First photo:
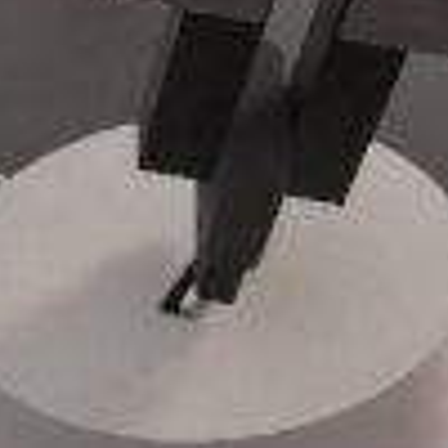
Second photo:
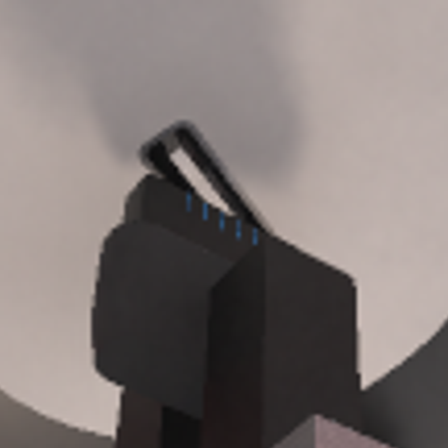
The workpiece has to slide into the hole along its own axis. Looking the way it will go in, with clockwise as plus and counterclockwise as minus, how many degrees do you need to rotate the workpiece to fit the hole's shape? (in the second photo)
+26°

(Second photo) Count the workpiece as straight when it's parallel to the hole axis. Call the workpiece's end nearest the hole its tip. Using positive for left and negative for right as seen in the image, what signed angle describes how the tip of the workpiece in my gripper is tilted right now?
-19°

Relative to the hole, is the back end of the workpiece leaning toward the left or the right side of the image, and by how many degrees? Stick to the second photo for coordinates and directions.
Toward the left side, 19 degrees

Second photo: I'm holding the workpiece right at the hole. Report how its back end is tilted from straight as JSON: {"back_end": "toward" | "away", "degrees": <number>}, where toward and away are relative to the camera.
{"back_end": "away", "degrees": 5}

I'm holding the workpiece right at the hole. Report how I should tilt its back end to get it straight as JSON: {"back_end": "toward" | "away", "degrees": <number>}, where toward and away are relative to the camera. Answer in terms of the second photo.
{"back_end": "toward", "degrees": 5}

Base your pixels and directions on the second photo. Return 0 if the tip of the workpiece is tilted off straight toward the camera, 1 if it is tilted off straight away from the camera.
0
